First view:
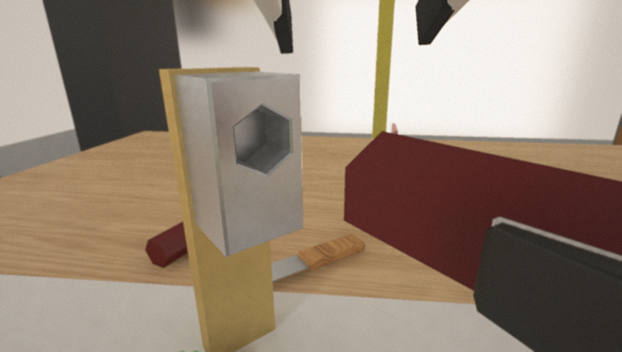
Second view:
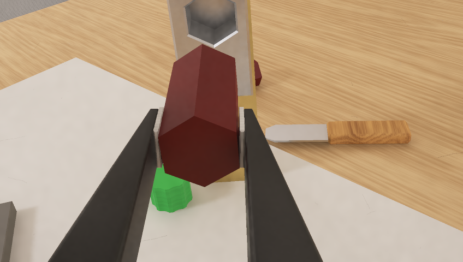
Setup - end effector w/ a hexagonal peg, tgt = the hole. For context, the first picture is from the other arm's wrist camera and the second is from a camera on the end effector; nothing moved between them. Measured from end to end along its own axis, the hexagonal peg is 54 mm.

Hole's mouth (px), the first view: (265, 141)
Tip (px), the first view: (378, 183)
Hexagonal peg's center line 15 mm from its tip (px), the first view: (425, 200)
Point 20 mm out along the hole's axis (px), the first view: (291, 151)
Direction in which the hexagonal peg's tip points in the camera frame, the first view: [-0.60, -0.26, 0.75]
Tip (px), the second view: (206, 76)
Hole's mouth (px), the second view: (211, 19)
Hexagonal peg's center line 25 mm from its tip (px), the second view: (203, 107)
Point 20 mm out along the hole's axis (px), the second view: (209, 35)
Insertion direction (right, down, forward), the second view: [0.00, -0.56, 0.83]
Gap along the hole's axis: 63.0 mm
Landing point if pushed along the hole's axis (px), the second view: (211, 19)
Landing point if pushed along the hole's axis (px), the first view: (265, 141)

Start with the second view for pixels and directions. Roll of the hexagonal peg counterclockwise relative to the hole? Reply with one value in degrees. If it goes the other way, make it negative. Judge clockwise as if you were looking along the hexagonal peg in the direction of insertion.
0.0

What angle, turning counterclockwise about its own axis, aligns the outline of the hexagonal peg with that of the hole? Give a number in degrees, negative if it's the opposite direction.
0.0
